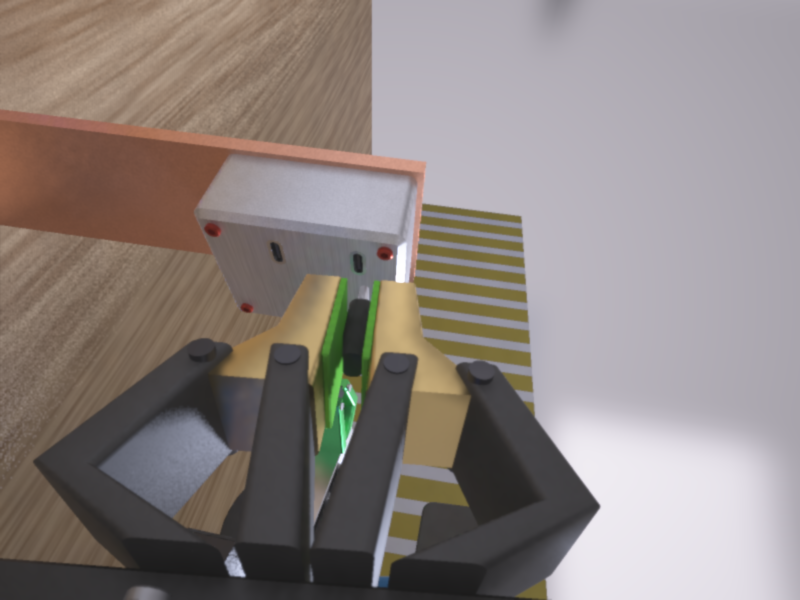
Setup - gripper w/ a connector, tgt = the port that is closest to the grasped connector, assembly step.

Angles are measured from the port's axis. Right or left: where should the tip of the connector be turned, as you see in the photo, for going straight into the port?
right
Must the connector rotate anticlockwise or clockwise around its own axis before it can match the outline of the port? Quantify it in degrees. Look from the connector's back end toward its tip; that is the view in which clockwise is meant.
0°
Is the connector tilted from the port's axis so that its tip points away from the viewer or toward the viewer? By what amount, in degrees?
17° away
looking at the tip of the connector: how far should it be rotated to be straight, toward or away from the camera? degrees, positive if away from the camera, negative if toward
-17°
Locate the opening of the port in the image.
(358, 263)
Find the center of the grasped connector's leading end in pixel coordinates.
(364, 297)
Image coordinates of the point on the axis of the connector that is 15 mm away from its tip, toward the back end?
(357, 334)
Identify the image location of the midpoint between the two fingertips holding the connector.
(360, 316)
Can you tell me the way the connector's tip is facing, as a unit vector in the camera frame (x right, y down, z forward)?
[0.04, -0.61, 0.79]
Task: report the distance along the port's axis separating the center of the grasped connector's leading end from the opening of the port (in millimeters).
11
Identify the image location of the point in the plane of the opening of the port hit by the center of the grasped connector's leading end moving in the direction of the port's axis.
(372, 265)
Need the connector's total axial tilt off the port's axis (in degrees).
17
